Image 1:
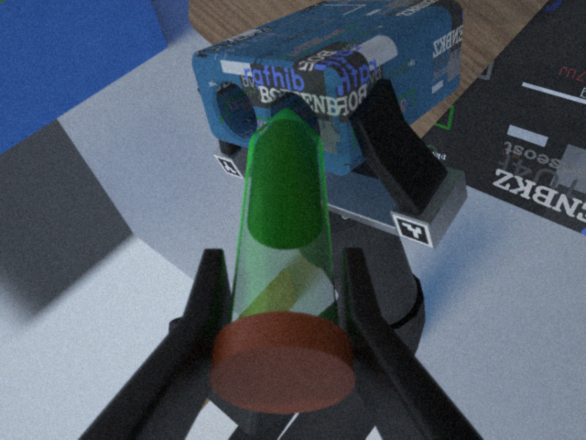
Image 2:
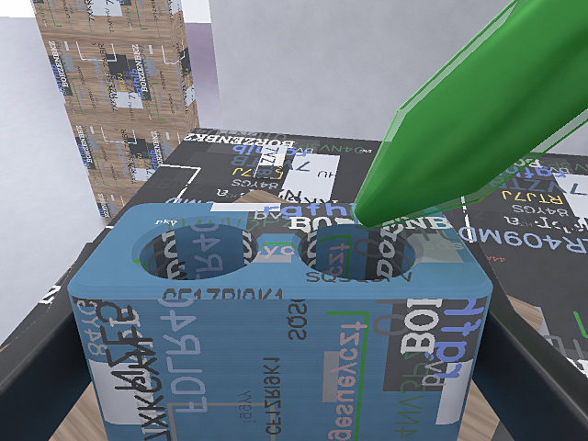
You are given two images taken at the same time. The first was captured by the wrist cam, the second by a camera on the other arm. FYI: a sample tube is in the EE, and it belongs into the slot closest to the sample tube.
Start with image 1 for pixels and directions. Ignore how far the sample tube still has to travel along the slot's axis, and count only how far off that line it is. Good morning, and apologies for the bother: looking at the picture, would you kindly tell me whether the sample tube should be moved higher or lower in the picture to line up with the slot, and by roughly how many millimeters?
Lower, by 3.8 mm
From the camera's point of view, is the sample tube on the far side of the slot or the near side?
The near side
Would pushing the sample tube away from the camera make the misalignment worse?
No
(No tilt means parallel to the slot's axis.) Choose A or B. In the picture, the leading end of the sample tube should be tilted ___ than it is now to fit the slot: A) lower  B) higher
A
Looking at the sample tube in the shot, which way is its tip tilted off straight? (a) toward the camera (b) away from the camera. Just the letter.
b
